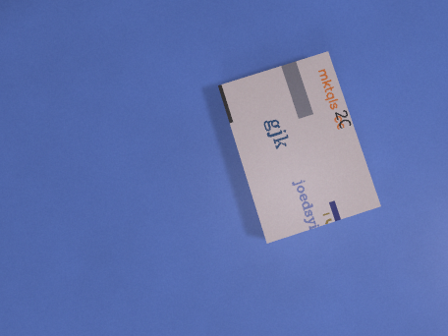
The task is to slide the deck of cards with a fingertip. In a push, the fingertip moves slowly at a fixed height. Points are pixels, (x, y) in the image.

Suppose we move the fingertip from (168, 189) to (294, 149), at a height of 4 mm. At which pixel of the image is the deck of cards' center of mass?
(298, 147)

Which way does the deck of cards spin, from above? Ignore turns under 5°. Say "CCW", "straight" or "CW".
straight
